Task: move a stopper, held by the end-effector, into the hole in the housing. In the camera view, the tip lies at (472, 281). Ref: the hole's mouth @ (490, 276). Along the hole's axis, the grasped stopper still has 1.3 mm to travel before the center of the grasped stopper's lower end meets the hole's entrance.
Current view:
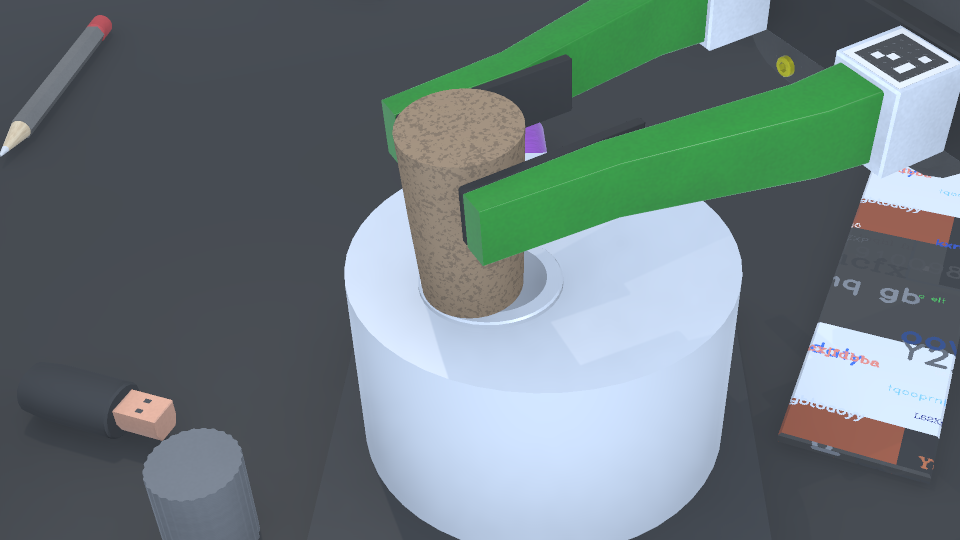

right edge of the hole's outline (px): (546, 274)
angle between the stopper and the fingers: 90 degrees
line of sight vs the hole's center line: 52 degrees
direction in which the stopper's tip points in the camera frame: [0.06, 0.73, 0.68]
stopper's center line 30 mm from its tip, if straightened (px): (466, 157)
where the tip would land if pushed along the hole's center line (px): (472, 286)
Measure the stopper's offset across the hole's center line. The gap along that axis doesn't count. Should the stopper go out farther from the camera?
Yes
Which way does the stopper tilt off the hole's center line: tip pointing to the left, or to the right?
right
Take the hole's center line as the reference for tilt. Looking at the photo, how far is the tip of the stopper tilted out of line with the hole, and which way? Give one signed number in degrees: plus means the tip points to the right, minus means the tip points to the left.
2°
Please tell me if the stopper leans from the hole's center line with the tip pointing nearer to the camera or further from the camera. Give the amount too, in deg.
further, 6 degrees
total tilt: 6 degrees
